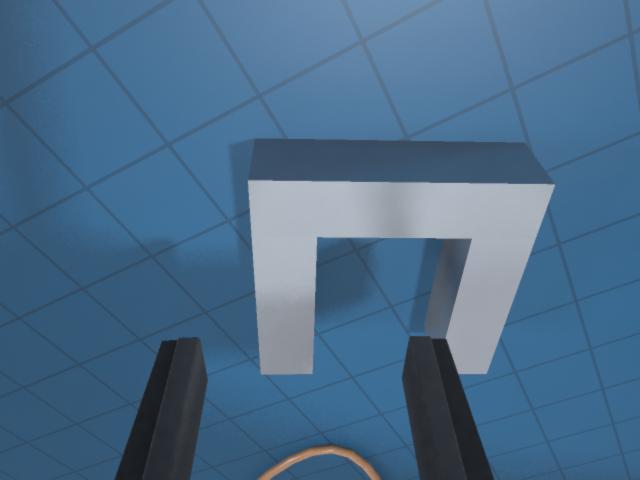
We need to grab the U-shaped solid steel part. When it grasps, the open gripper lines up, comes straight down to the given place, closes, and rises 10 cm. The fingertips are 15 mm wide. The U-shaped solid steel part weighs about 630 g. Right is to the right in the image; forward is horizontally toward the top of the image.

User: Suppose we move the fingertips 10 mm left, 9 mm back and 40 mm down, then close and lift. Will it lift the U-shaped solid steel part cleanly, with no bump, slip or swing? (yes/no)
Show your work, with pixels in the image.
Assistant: Open fingertips: (197, 280) and (355, 279)
Their height above the table: 8 mm
Way in: clear.
The fingers overlap it by 15 mm from their tips.
Width at the pads: 18 mm
Once gripped, the pads press on it head-on.
Weight: about 630 g
Center of mass: (384, 252), 34 mm horizontally from the middle of where it's gripped
The pads can hold that.
Answer: yes
